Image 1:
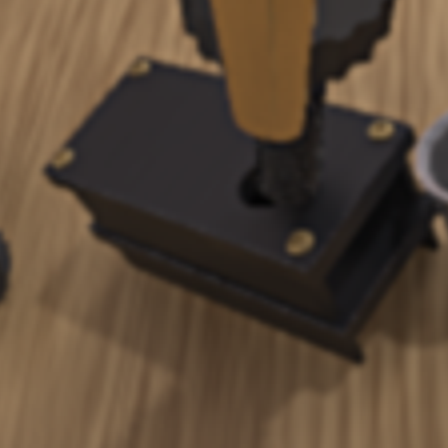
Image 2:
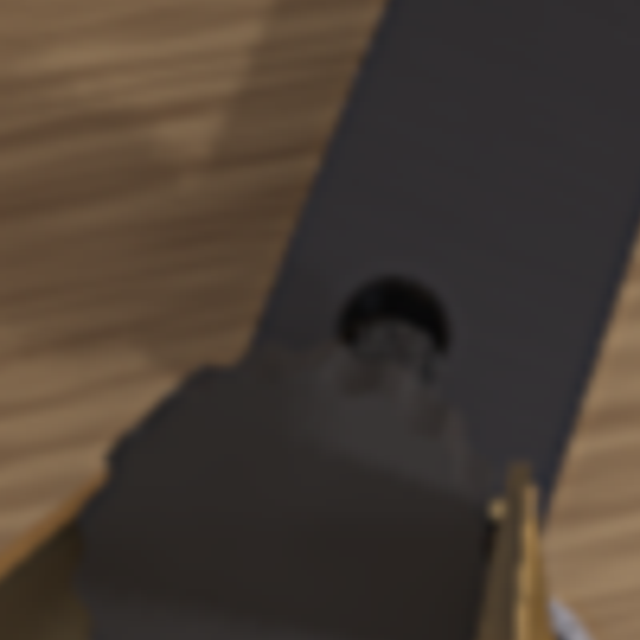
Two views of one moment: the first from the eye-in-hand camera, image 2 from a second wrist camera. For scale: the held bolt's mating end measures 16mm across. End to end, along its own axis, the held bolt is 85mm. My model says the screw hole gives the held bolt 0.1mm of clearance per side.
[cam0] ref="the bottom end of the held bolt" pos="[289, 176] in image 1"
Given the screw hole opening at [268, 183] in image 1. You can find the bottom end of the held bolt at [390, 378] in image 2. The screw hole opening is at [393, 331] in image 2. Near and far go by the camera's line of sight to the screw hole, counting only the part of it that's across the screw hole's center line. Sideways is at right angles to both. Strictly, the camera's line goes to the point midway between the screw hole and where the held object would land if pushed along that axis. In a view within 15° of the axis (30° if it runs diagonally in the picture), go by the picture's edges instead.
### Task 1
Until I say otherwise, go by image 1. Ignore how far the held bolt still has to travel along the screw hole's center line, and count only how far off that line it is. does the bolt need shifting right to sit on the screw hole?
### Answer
no
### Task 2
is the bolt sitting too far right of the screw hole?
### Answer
yes
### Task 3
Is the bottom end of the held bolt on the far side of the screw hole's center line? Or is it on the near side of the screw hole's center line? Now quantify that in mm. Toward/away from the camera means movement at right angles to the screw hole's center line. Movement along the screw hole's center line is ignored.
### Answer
Near side, 4.9 mm
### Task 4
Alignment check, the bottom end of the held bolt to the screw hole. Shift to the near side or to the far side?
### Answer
Far side
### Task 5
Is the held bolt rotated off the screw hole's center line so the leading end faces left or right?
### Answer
Left
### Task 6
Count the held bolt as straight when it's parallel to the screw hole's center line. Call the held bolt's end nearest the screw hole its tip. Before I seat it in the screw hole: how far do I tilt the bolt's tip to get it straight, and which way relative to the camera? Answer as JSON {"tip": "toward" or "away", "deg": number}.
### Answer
{"tip": "toward", "deg": 22}
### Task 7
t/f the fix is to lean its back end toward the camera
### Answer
false
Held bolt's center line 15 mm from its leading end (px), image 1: [289, 147]
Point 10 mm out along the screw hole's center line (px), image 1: [253, 157]
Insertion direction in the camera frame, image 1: [0.31, 0.49, 0.82]
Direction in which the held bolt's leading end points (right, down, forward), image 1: [-0.03, 0.26, 0.96]
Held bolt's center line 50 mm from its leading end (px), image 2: [338, 476]
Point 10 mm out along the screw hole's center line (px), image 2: [399, 316]
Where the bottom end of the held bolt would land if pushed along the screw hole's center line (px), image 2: [388, 382]
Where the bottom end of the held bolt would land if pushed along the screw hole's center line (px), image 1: [294, 184]
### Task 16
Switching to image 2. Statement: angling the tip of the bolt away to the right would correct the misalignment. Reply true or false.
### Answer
false
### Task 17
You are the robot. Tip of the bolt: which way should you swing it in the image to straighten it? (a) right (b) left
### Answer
b
